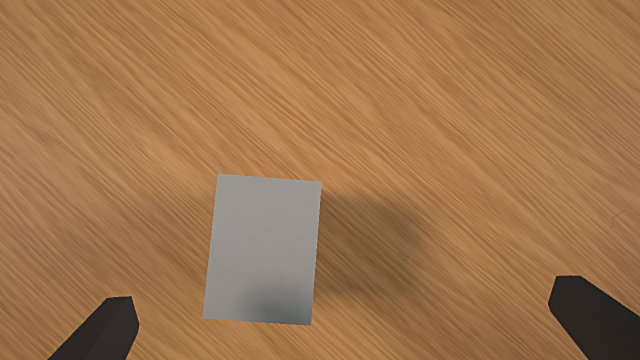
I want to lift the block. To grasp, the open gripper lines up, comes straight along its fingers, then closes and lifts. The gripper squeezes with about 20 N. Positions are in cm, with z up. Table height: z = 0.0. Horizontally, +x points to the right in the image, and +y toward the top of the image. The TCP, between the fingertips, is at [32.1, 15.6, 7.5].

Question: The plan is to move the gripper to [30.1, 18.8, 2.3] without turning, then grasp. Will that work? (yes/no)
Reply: yes
